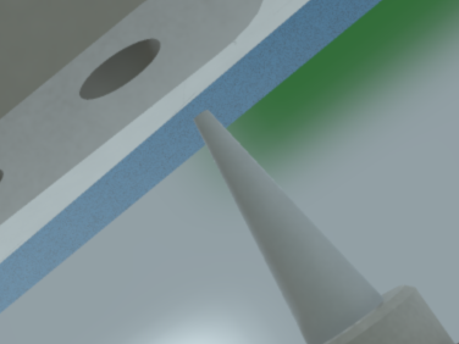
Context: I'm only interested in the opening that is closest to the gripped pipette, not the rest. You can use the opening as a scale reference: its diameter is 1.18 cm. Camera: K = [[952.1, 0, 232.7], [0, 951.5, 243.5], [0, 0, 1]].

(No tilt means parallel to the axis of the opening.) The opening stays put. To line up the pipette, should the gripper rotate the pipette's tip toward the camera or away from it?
Rotate the tip 3° away from the camera.

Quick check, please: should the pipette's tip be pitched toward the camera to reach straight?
No

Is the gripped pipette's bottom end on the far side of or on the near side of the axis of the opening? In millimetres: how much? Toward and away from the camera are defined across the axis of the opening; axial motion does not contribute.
far side, 6.3 mm

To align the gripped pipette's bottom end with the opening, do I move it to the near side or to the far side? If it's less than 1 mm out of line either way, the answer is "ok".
near side

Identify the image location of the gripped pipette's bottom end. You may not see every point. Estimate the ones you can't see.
(200,115)

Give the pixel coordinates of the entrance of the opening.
(120,69)

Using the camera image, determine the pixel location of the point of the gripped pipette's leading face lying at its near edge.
(199,113)

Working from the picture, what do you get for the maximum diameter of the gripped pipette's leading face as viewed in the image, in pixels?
18 px

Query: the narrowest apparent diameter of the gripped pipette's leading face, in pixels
3 px

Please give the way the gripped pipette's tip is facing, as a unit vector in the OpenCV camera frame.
[-0.57, -0.82, 0.05]

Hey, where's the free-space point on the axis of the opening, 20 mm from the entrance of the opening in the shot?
(213,202)

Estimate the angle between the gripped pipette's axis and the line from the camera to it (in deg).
80°

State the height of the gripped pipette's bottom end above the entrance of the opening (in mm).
8.8 mm

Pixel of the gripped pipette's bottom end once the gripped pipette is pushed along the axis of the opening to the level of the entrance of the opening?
(161,59)

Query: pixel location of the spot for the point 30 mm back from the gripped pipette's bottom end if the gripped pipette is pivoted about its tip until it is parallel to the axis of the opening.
(337,308)
